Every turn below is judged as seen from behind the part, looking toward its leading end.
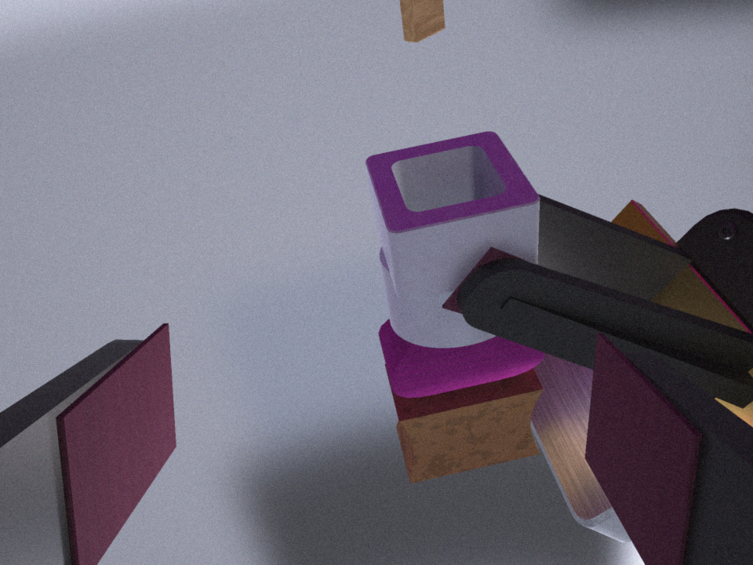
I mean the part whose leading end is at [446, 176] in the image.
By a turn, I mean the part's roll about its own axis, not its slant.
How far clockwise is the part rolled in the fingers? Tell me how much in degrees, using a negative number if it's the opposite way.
-4
